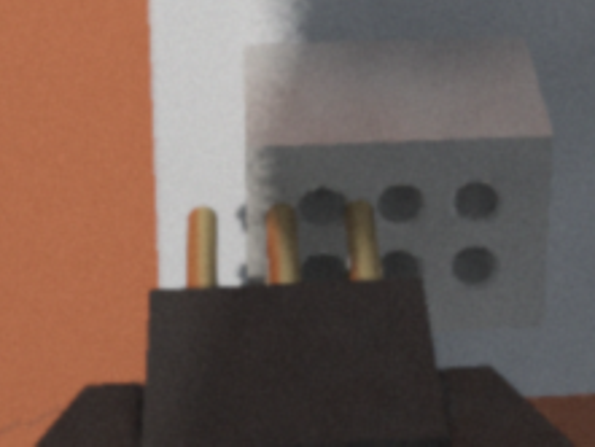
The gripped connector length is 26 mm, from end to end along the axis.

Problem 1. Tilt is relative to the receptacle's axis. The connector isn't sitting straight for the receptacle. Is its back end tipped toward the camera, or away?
Away
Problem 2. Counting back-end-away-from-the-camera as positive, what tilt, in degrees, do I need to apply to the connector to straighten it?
-2 degrees
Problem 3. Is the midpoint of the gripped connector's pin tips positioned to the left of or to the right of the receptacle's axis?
left
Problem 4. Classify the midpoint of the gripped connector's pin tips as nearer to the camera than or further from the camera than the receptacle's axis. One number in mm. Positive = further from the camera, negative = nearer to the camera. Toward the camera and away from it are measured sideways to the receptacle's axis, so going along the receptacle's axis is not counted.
-0.6
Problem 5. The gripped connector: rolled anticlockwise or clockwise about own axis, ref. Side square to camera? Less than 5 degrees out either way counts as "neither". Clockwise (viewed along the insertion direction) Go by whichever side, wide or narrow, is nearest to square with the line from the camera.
neither
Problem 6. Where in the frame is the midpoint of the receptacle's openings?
(399, 239)
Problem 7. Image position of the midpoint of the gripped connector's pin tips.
(281, 247)
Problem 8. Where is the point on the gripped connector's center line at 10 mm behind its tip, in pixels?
(286, 345)
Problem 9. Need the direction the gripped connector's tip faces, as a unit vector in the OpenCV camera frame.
[-0.13, -0.39, 0.91]
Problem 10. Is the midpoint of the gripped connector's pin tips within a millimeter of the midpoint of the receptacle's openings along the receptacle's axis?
yes
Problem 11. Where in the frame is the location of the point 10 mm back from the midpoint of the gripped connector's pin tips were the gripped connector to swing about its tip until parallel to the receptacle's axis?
(285, 340)
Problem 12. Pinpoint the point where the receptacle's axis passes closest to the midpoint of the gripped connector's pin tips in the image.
(399, 242)
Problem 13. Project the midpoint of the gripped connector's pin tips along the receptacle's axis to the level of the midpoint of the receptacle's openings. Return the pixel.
(280, 245)
